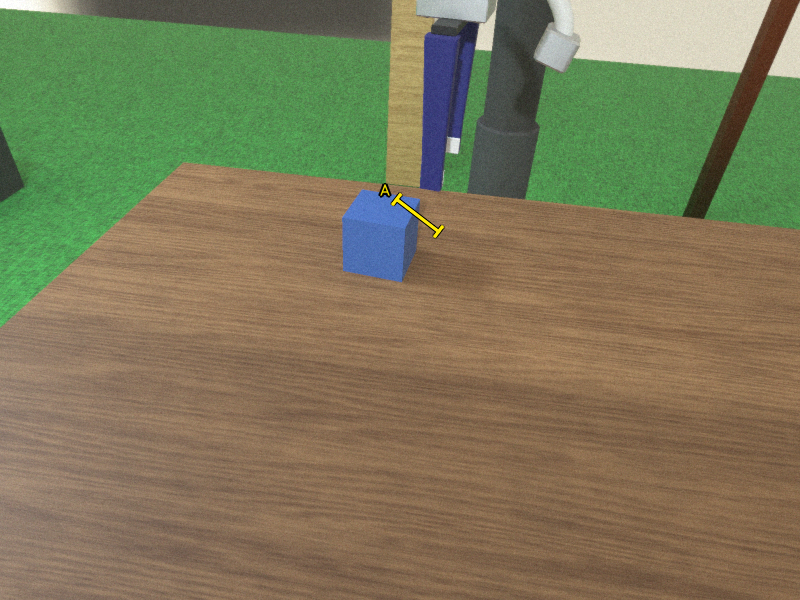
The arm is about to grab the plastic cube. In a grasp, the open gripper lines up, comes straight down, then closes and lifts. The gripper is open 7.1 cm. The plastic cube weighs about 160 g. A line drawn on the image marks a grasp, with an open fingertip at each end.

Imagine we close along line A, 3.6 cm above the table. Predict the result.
It slips out as the fingers close.

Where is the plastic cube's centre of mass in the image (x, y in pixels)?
(381, 234)
